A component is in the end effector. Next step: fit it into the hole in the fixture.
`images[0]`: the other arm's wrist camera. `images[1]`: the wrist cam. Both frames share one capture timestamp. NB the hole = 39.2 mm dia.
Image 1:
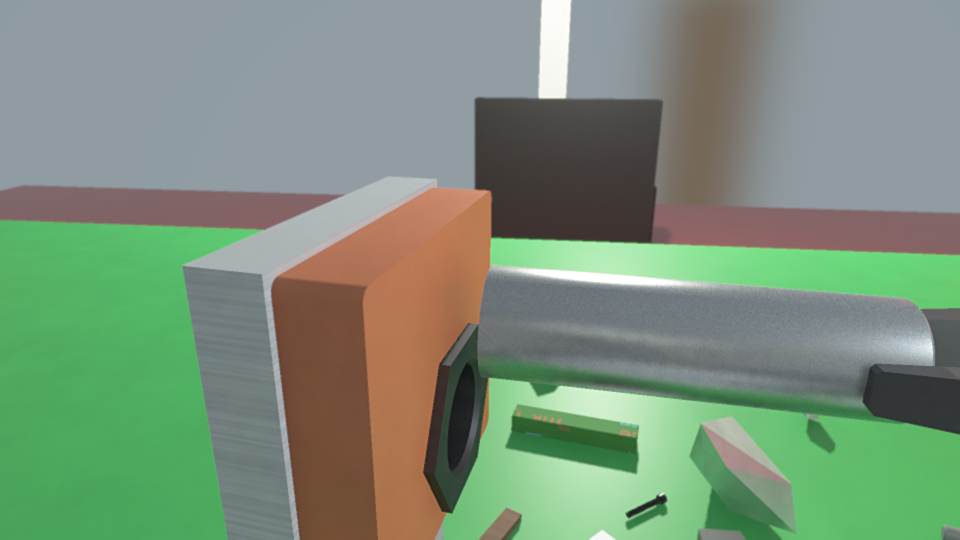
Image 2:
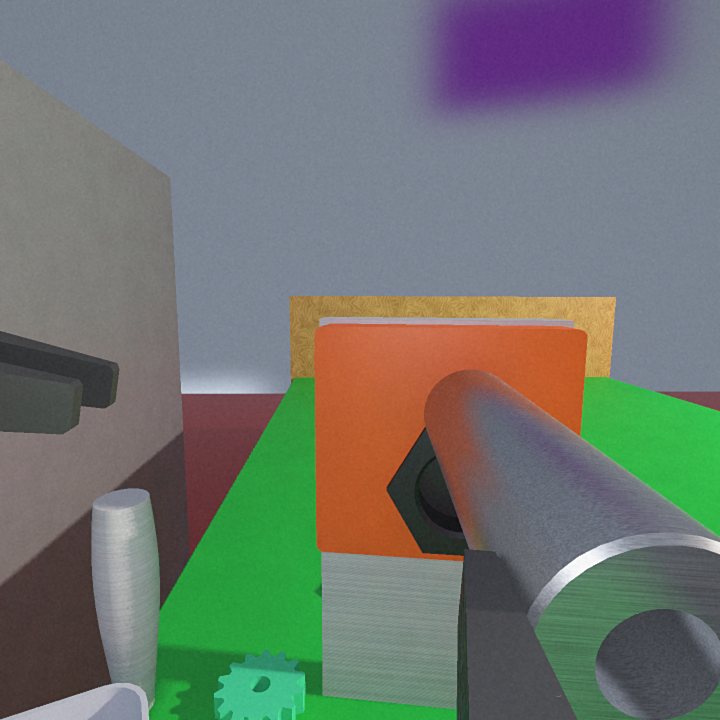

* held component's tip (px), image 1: (488, 320)
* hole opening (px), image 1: (465, 416)
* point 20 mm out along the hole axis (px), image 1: (518, 424)
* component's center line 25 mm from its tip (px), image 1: (561, 327)
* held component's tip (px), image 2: (469, 414)
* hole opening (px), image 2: (462, 494)
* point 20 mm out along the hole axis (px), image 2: (467, 515)
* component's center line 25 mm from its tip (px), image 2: (483, 432)
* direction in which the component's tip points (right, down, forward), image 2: [0.04, -0.15, 0.99]
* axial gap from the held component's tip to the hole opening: 8.1 mm
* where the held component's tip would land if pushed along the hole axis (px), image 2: (467, 409)
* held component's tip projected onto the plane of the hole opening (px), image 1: (465, 318)
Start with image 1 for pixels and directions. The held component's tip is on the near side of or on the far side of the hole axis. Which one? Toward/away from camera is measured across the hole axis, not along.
near side
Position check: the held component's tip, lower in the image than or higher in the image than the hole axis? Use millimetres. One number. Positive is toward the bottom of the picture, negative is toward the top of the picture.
-34.4
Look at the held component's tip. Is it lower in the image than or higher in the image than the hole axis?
higher
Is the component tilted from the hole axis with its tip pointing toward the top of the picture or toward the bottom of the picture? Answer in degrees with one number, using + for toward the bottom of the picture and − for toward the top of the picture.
1
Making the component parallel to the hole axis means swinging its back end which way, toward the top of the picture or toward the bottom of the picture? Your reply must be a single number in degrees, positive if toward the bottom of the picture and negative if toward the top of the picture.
1
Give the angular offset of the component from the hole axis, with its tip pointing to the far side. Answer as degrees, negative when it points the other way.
-4
